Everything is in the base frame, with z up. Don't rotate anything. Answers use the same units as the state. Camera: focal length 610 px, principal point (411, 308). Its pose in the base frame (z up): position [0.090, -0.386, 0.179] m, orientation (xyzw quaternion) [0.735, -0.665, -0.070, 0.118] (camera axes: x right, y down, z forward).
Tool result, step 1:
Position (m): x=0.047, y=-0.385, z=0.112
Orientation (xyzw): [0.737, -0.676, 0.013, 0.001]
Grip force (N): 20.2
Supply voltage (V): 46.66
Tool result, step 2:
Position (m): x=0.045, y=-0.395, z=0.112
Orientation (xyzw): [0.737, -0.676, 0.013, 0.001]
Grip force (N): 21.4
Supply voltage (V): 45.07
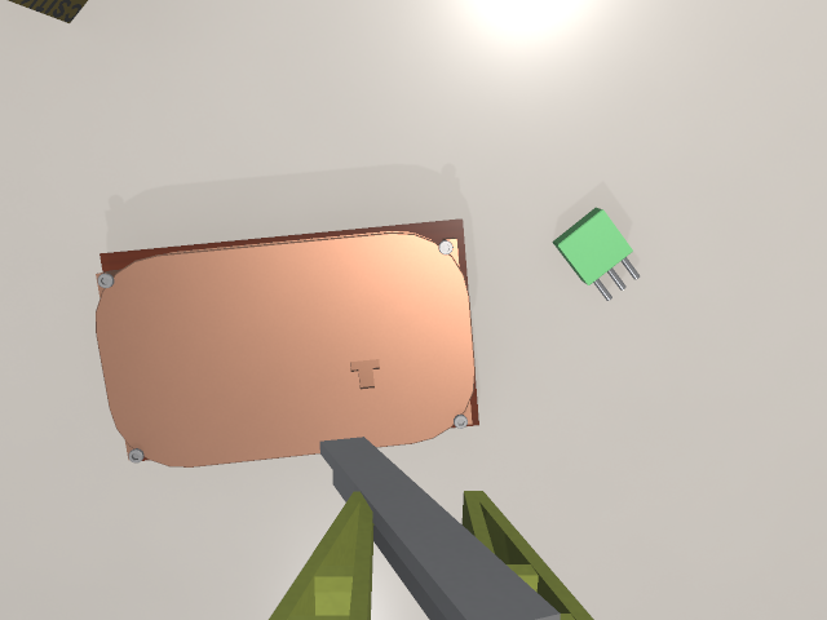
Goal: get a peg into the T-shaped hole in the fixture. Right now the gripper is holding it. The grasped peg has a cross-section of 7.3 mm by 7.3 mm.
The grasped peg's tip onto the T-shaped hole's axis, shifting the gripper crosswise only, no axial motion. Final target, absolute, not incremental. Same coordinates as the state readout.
x=0.040, y=-0.397, z=0.113
